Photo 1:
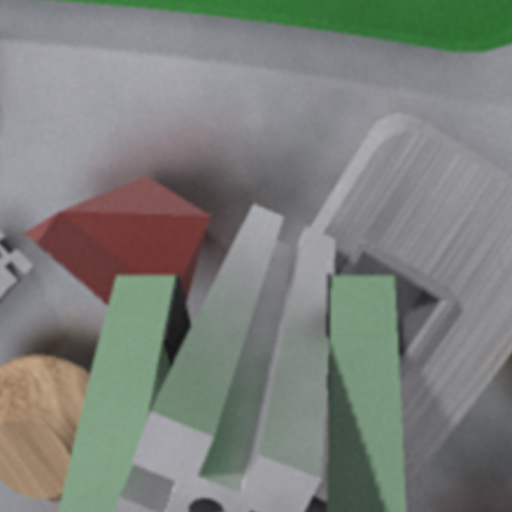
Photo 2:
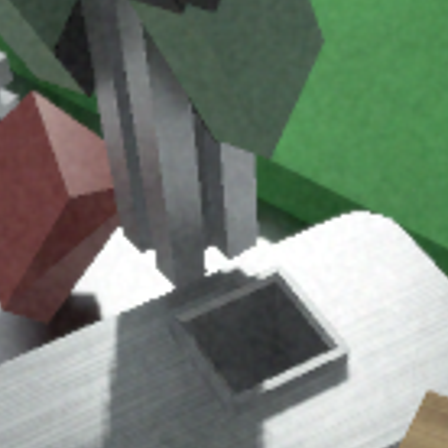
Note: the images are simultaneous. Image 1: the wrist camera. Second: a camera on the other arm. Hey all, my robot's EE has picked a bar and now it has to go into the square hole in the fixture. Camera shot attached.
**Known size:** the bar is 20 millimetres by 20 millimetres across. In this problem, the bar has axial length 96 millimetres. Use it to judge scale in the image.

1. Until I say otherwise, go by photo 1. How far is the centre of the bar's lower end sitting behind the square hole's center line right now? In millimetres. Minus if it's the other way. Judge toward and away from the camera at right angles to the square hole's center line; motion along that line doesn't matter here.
-12
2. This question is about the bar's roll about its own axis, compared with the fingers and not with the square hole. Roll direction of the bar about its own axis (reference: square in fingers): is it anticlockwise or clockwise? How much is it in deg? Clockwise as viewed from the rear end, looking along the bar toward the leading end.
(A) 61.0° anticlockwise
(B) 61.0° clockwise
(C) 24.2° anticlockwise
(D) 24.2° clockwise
D
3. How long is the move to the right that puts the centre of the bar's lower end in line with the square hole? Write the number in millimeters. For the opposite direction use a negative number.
25
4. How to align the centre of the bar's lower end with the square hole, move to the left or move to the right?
right
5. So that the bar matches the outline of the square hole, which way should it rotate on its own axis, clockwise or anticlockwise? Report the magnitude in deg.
7.1° clockwise
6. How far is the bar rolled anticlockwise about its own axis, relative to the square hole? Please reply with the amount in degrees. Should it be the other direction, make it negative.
7.1
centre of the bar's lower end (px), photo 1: (277, 260)
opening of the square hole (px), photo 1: (379, 316)
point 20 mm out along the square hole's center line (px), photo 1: (382, 351)
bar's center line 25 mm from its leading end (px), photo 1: (266, 298)
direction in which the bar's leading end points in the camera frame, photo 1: [0.00, -0.32, 0.95]
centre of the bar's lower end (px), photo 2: (189, 239)
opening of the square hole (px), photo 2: (256, 331)
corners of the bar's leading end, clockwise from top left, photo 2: (121, 234), (201, 192), (258, 245), (176, 290)
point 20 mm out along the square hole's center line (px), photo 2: (251, 255)
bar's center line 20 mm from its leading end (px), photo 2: (180, 160)
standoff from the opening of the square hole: 2 mm
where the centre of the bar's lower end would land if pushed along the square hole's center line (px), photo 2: (190, 245)
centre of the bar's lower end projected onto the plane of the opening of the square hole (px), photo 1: (278, 258)
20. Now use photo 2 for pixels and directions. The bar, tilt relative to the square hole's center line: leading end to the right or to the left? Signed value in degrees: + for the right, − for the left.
-0.4
